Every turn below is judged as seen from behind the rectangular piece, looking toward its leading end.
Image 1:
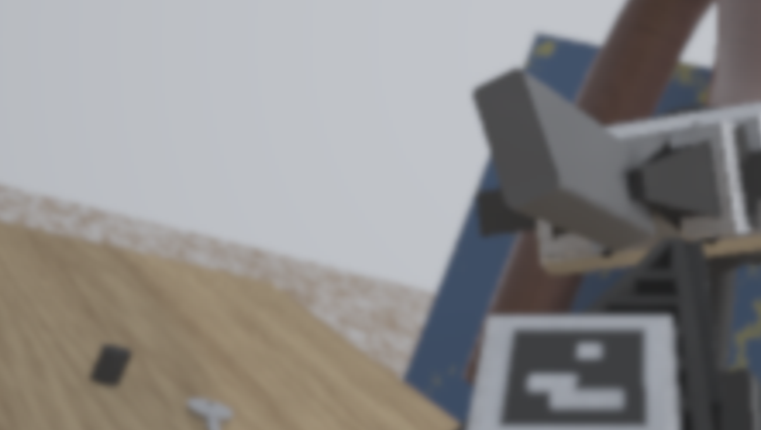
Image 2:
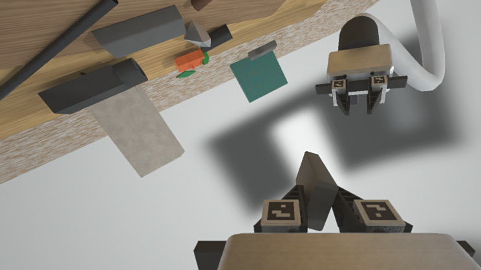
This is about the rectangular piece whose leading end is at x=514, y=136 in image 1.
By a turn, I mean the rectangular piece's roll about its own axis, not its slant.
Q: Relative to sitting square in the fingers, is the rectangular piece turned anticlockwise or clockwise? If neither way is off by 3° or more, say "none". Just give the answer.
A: clockwise
